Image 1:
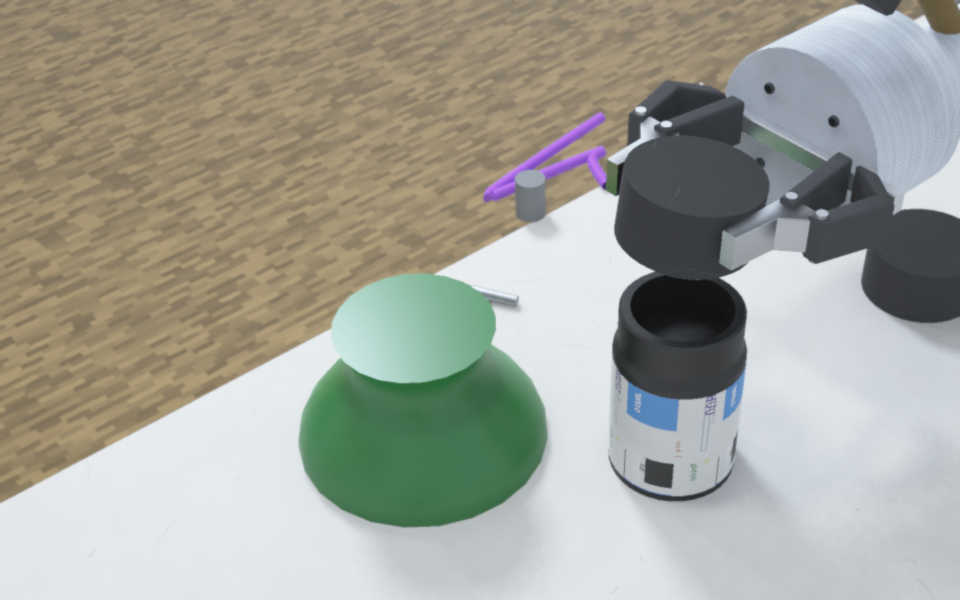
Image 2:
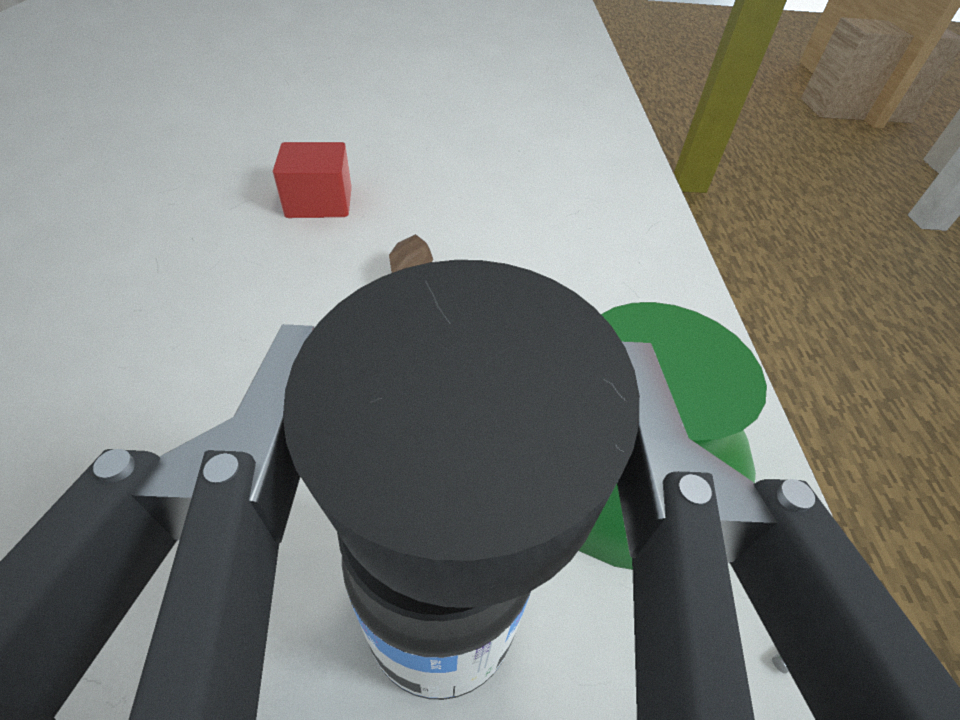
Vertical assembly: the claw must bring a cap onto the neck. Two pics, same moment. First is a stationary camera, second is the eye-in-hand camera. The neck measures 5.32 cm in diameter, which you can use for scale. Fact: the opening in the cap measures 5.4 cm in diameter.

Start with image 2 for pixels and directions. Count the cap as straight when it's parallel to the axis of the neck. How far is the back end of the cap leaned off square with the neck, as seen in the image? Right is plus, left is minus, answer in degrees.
-3.0°
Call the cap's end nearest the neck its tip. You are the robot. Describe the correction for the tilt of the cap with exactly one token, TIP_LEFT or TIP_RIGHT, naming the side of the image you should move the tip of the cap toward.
TIP_LEFT
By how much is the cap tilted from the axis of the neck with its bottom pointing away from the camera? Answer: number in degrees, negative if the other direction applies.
5.4
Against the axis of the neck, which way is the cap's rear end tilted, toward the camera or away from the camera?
toward
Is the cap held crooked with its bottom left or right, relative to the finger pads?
right
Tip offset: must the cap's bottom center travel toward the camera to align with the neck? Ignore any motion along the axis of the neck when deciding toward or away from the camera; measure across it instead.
no
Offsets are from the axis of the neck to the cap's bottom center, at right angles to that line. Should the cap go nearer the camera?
No
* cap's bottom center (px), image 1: [683, 236]
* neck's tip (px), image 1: [682, 306]
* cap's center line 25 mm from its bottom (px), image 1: [694, 185]
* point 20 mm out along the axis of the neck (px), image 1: [685, 269]
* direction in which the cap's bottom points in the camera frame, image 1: [-0.07, 0.78, 0.63]
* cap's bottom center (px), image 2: [466, 459]
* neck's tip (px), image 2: [440, 509]
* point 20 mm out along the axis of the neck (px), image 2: [440, 470]
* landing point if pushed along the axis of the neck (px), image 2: [462, 524]
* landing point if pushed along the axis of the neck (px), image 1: [679, 296]
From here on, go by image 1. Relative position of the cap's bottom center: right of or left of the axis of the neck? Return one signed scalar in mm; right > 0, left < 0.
-2
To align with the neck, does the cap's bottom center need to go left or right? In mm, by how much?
right, 2 mm
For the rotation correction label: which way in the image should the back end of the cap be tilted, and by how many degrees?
Left, 5.7°
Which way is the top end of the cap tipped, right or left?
It's tipped right.
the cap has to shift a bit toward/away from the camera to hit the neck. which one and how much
toward, 7 mm
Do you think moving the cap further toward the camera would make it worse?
No
